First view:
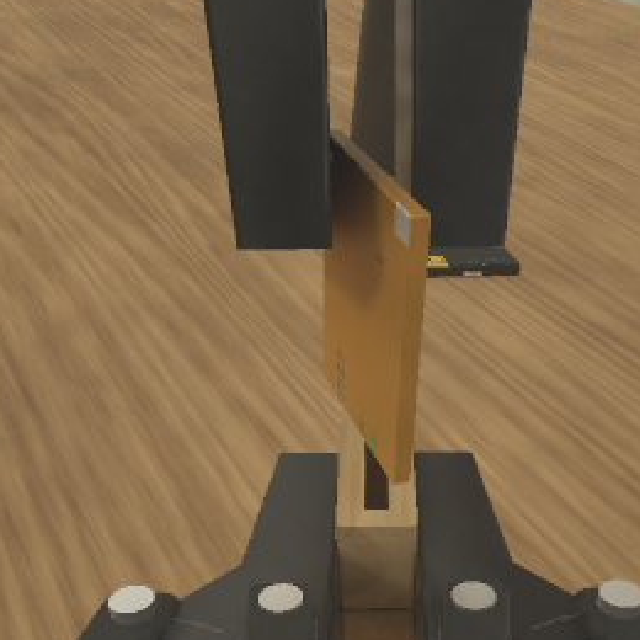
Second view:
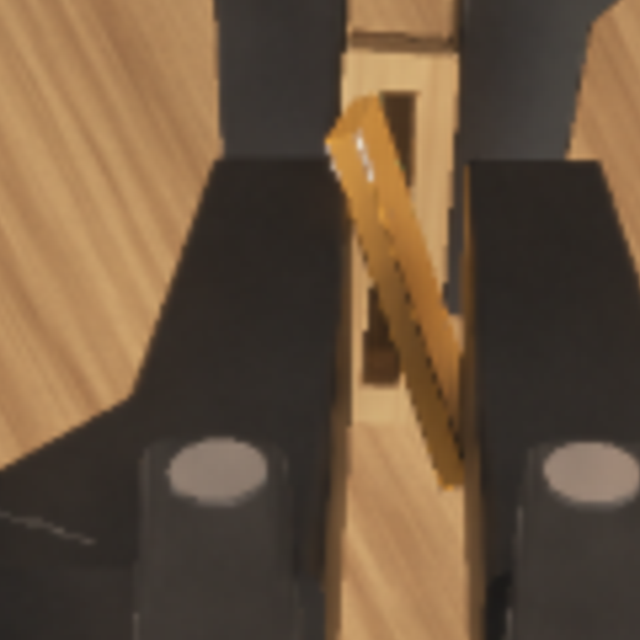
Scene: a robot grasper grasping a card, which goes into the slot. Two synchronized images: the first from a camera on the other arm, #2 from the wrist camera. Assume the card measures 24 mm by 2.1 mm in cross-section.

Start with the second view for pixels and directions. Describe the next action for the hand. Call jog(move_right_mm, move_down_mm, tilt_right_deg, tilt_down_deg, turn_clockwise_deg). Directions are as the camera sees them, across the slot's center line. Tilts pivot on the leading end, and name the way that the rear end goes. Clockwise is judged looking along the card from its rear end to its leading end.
jog(-1.6, 1.2, 2, 1, 22)
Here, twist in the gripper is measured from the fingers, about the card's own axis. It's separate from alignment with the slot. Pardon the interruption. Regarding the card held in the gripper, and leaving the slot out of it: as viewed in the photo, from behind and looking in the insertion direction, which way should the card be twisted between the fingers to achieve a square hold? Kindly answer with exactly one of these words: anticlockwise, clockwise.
clockwise
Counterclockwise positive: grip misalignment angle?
+18°
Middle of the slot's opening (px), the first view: [375, 445]
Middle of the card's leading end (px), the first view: [363, 425]
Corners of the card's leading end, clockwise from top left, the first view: [324, 377], [338, 374], [409, 482], [393, 486]
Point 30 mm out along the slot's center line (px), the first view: [373, 218]
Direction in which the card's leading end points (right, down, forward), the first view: [-0.04, 0.75, 0.66]
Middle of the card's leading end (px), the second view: [409, 237]
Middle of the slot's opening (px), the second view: [390, 242]
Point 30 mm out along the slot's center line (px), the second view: [394, 325]
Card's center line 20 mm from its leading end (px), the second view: [404, 282]
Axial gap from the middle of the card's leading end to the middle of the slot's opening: 4.0 mm
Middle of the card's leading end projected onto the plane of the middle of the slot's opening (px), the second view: [408, 228]
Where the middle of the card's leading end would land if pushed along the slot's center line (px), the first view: [364, 451]
